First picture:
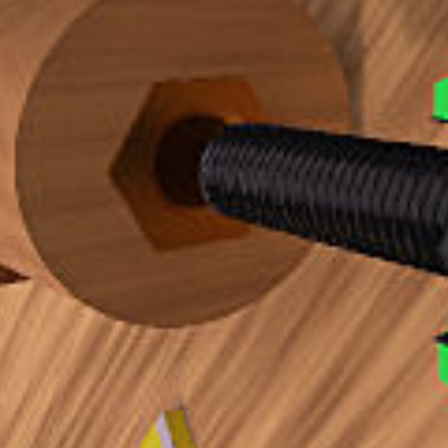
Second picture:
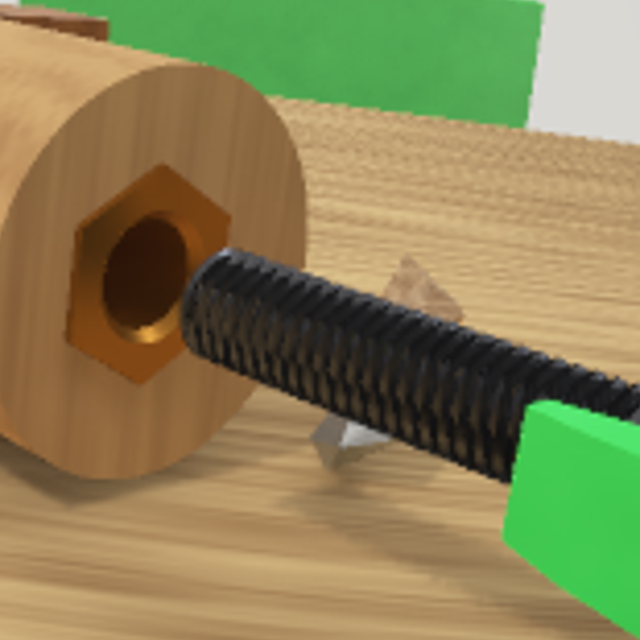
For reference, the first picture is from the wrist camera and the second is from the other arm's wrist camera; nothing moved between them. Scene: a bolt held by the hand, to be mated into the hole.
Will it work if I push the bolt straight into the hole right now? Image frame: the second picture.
Yes. It's lined up and straight, so guide it straight in.
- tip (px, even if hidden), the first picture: [241, 169]
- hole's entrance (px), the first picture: [203, 161]
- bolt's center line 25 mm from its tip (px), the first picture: [309, 183]
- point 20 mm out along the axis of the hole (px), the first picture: [251, 171]
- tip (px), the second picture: [219, 303]
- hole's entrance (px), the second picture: [154, 277]
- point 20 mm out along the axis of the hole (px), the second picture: [234, 308]
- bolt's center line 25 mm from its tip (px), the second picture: [331, 346]
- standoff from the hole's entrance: 16.4 mm
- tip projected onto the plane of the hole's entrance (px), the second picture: [154, 277]
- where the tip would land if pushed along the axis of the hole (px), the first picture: [203, 161]
